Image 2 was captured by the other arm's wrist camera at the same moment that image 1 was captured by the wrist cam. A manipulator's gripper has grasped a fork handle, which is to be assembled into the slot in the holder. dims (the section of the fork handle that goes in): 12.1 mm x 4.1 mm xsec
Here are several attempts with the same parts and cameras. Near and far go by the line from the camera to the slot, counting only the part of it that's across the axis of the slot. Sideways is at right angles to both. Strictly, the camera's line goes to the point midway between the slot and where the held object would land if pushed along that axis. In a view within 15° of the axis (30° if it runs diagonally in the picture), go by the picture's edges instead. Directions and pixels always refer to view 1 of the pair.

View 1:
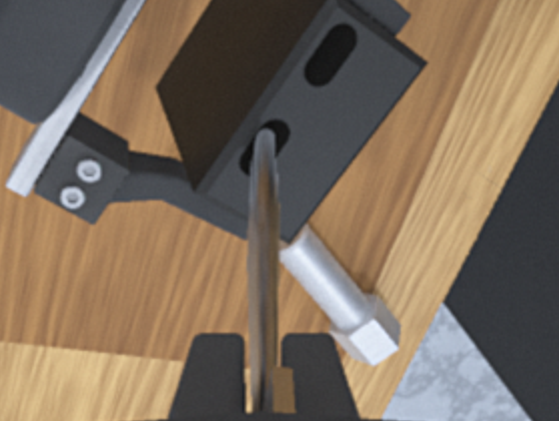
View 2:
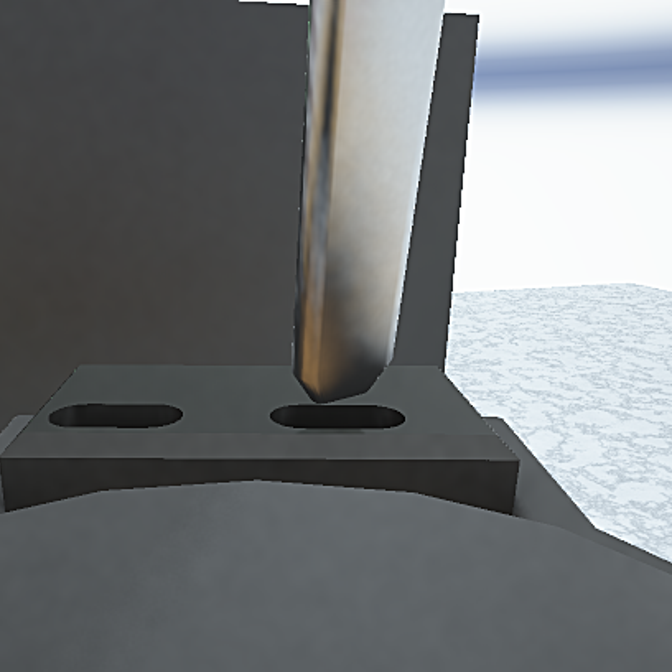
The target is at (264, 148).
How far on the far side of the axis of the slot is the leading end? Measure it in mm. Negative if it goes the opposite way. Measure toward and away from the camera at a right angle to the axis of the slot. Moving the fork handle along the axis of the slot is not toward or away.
-1.6

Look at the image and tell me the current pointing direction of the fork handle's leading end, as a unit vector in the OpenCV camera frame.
[0.01, -0.41, 0.91]

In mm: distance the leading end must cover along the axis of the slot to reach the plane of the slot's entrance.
3.5 mm

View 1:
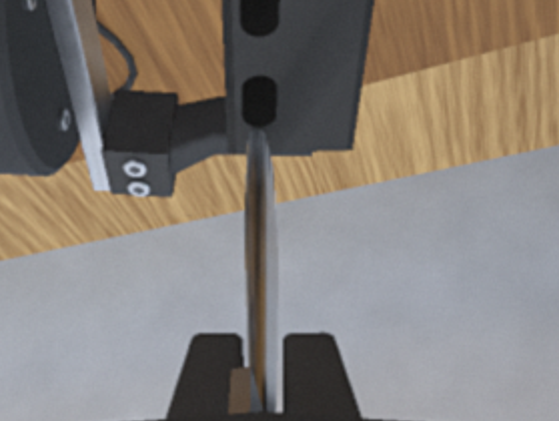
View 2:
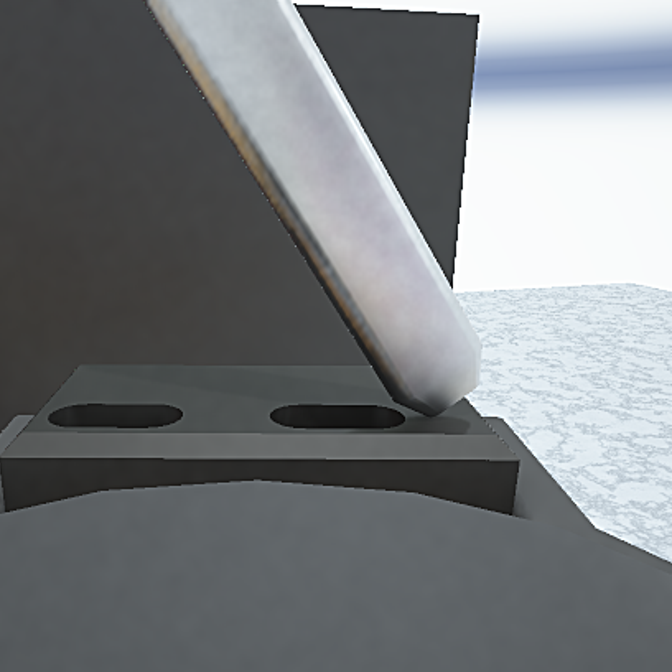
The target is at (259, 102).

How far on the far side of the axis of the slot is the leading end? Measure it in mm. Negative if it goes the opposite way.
13.5

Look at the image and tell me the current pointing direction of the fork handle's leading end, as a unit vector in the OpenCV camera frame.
[0.01, -0.41, 0.91]

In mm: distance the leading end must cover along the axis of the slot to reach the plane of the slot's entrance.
2.1 mm

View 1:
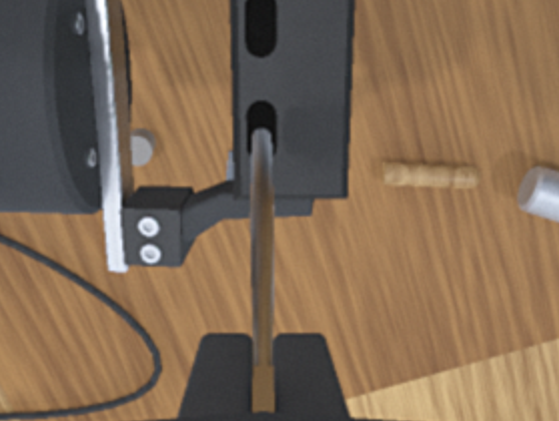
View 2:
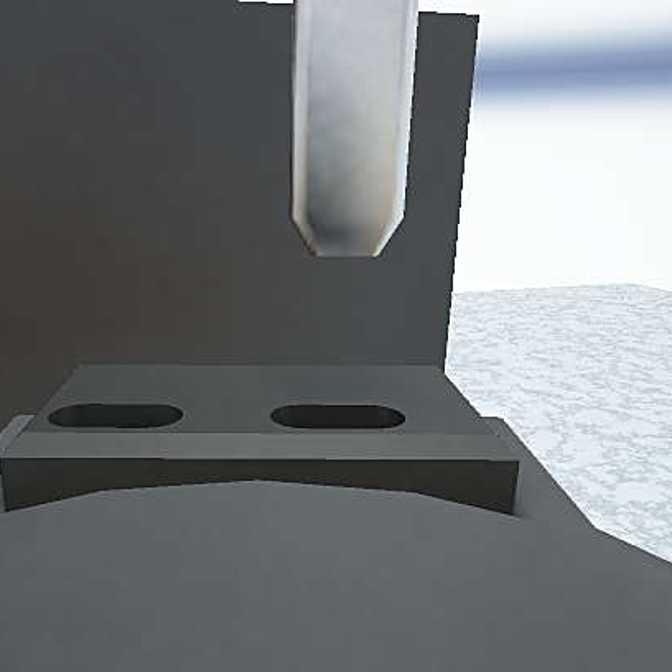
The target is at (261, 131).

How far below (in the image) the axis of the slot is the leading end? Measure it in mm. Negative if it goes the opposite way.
0.0

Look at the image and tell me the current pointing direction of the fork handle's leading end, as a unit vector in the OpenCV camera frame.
[0.01, -0.41, 0.91]

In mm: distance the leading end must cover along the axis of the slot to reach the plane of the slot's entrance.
18.8 mm

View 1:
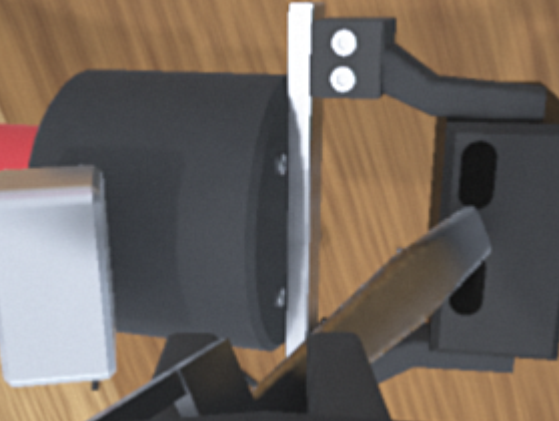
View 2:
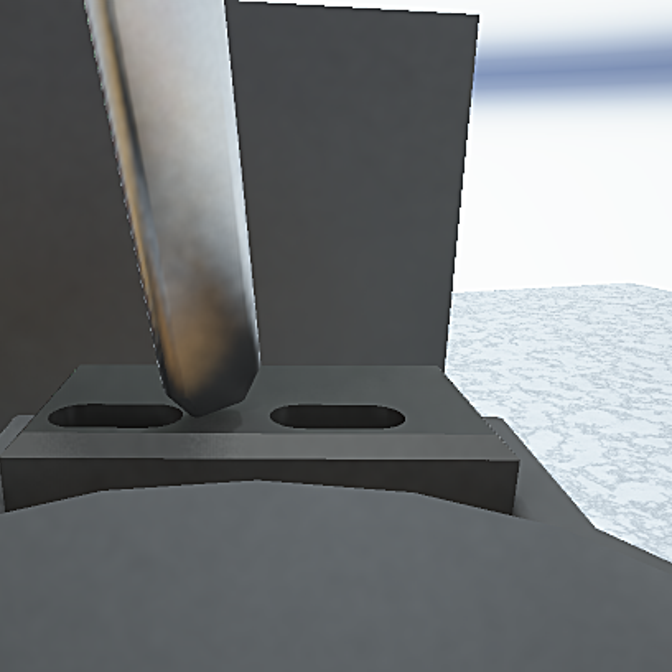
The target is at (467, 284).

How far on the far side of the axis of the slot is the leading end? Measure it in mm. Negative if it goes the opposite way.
-13.4

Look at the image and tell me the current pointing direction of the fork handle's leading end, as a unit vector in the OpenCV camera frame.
[0.44, -0.23, 0.87]

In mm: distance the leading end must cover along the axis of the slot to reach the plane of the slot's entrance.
1.0 mm
